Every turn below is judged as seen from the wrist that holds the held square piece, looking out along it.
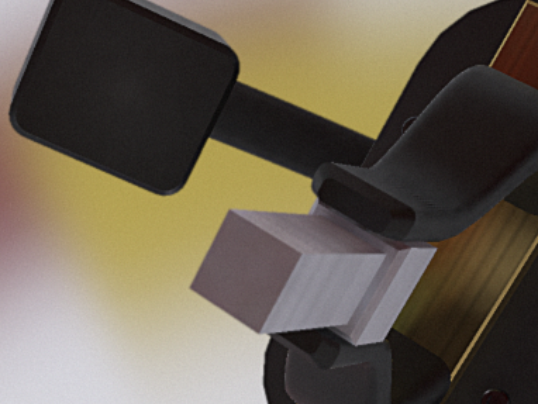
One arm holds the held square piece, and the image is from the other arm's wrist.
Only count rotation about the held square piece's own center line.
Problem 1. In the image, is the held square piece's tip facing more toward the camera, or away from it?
toward
